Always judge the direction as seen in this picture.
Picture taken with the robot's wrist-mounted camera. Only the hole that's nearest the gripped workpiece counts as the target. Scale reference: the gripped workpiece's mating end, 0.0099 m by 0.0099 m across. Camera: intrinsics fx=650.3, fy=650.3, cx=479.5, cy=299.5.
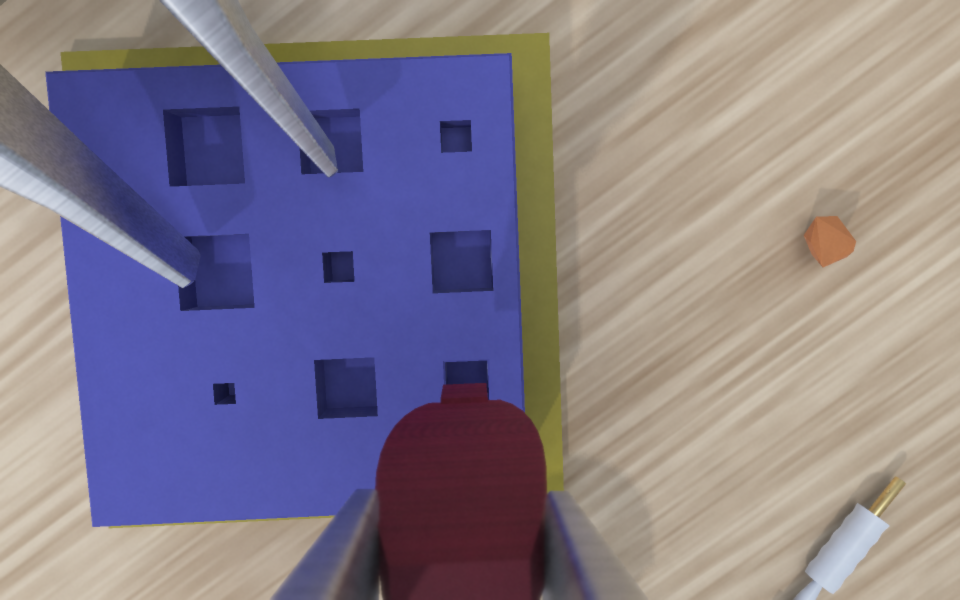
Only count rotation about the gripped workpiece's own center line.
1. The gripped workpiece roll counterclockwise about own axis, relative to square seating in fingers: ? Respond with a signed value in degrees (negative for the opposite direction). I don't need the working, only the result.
+3.5
